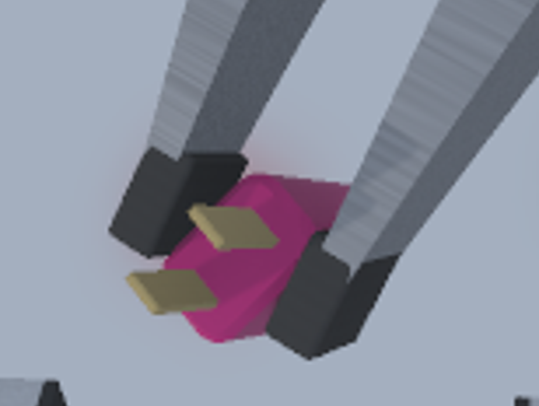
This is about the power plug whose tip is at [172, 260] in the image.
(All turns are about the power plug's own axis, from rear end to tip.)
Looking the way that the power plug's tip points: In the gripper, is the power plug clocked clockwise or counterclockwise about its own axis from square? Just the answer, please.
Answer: counterclockwise
